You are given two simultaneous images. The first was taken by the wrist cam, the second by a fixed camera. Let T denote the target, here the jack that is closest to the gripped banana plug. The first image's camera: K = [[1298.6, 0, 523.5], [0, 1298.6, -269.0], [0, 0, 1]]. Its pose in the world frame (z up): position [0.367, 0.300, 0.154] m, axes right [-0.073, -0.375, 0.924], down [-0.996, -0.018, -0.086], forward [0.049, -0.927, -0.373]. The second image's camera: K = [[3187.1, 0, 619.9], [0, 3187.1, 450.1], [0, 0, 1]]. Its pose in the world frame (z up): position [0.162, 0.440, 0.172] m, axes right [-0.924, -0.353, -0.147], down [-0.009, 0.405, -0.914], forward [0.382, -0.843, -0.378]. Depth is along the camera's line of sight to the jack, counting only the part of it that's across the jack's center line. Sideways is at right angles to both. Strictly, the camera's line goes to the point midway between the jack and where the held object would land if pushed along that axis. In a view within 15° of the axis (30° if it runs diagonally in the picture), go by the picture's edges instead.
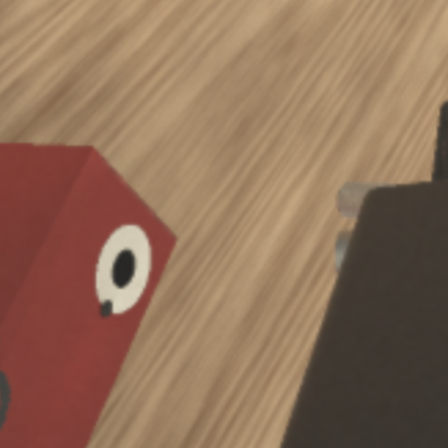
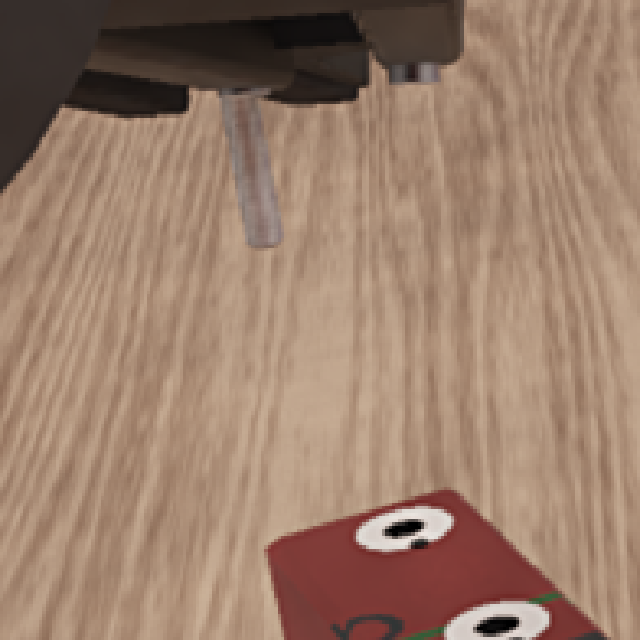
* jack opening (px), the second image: [404, 529]
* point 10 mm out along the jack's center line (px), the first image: [189, 273]
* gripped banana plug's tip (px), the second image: [266, 245]
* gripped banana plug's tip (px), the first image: [342, 199]
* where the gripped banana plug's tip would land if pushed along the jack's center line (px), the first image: [121, 186]
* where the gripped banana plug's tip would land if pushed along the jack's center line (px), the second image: [322, 525]
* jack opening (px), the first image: [123, 268]
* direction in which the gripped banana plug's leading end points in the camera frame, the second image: [0.13, 0.92, 0.36]
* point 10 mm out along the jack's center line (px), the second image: [387, 442]
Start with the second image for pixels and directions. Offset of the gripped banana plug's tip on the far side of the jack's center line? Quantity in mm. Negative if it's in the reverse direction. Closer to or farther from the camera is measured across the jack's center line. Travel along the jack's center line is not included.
5.3
